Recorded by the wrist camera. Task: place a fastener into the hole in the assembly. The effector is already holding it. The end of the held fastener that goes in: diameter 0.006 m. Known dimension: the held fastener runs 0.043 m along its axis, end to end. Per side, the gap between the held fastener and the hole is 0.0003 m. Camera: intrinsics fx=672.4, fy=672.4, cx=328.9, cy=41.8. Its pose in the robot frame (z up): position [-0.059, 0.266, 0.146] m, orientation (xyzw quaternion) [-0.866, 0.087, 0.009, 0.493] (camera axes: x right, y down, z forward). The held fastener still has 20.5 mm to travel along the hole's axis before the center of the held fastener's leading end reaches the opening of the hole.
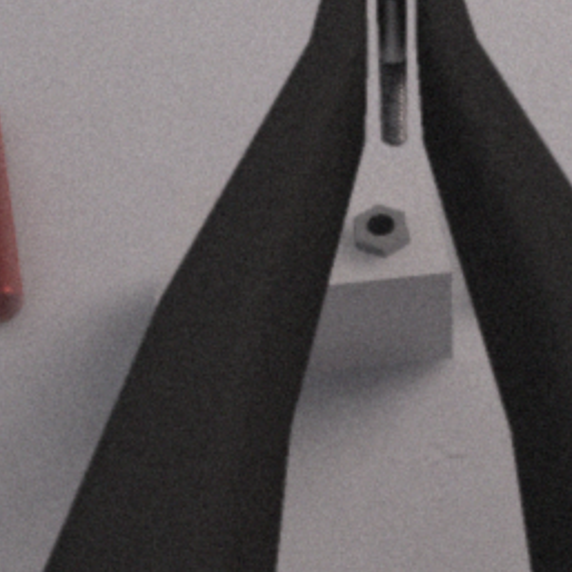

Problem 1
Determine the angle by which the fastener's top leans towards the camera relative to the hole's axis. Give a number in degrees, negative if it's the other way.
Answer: 3
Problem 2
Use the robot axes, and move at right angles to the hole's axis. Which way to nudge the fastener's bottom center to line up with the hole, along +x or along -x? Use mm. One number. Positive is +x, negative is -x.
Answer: -5.1
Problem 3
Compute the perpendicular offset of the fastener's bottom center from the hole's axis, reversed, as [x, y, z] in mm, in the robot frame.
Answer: [-5.1, -4.2, 0.0]
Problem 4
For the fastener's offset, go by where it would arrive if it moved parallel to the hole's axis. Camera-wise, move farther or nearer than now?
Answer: Nearer
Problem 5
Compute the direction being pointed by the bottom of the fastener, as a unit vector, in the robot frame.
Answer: [-0.02, 0.06, -1.00]
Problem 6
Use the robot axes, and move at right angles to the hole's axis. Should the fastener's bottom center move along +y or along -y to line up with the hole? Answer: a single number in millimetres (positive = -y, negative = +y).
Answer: 4.2
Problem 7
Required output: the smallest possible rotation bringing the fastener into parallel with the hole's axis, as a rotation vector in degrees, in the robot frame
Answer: [-4, -1, 0]
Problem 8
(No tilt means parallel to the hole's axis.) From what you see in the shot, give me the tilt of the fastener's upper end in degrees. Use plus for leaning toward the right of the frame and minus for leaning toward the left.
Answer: 2°
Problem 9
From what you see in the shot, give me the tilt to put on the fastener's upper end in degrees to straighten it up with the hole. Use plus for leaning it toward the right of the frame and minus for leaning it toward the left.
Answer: -2°
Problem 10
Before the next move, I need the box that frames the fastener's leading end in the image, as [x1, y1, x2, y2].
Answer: [380, 129, 407, 147]
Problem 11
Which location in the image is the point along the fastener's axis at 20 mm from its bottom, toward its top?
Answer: x=392, y=62
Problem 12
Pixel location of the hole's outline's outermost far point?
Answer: x=380, y=214
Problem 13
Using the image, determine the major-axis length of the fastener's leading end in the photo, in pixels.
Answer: 27
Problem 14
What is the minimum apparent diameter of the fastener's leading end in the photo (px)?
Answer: 18
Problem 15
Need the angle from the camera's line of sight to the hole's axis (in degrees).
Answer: 44
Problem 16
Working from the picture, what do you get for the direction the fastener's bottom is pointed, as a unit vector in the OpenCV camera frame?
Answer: [0.07, 0.82, 0.57]
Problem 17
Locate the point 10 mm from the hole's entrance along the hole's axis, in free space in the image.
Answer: x=377, y=192
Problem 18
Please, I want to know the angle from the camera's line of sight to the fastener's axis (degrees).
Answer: 47
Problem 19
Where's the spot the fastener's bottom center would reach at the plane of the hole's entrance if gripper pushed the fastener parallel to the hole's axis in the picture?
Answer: x=398, y=207
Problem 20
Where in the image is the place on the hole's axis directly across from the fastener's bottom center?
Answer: x=374, y=154
